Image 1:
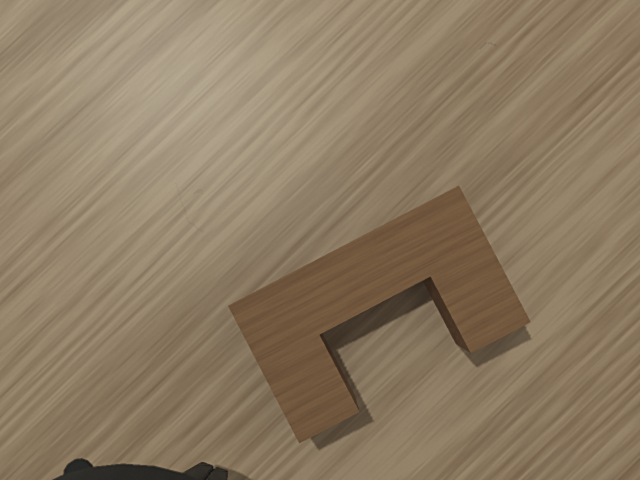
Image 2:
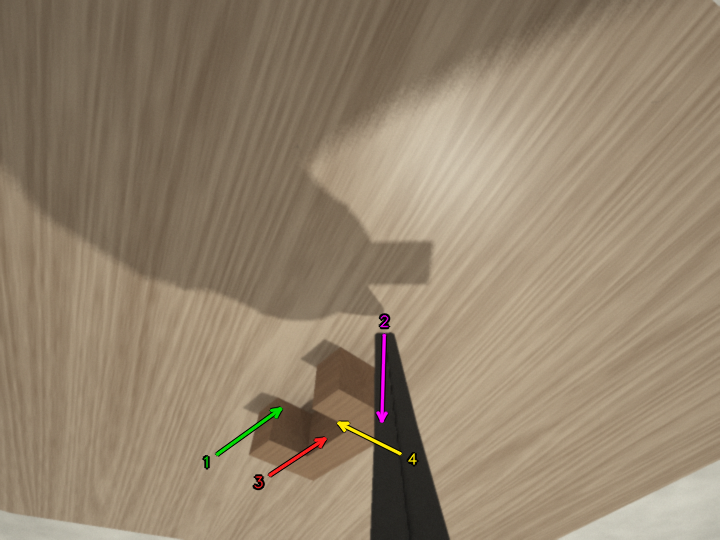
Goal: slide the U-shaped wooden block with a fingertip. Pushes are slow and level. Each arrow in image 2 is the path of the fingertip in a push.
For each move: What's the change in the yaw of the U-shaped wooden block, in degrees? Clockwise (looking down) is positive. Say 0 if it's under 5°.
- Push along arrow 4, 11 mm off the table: 0
